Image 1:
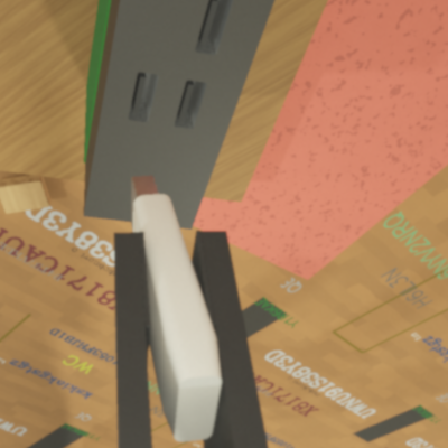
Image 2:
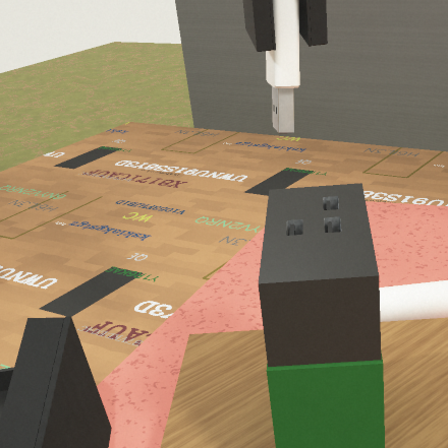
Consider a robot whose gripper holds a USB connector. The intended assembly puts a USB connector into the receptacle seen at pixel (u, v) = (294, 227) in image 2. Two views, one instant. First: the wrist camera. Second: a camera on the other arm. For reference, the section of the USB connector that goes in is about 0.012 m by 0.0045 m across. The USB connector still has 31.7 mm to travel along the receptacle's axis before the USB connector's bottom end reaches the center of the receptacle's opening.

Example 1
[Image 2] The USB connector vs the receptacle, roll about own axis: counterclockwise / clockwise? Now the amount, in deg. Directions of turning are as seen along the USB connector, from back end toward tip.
counterclockwise, 10°

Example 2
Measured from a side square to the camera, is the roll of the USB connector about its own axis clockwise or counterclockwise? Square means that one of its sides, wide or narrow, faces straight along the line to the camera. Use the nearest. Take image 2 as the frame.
counterclockwise

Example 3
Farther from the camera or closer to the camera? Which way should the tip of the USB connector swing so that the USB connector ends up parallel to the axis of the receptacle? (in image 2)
farther

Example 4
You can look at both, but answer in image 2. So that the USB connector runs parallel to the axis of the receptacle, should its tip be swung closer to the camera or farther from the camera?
farther

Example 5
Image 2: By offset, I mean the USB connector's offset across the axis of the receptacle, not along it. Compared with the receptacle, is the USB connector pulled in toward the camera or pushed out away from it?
Pulled in

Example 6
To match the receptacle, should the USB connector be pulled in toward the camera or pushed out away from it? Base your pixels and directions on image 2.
Pushed out
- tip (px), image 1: (141, 200)
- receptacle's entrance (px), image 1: (143, 98)
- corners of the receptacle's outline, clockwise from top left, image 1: (137, 71), (159, 75), (147, 122), (127, 119)
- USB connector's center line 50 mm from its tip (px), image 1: (190, 388)
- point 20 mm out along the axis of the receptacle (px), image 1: (147, 143)
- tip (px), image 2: (283, 130)
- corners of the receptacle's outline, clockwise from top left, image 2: (286, 220), (303, 219), (302, 234), (286, 235)
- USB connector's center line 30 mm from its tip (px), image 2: (281, 12)
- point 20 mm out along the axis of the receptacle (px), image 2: (289, 163)
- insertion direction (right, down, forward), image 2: [0.07, 0.83, 0.55]
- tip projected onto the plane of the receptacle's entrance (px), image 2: (292, 235)
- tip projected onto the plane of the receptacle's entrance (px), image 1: (135, 121)

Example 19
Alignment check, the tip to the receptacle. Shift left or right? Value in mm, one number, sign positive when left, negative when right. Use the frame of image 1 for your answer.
-2.4
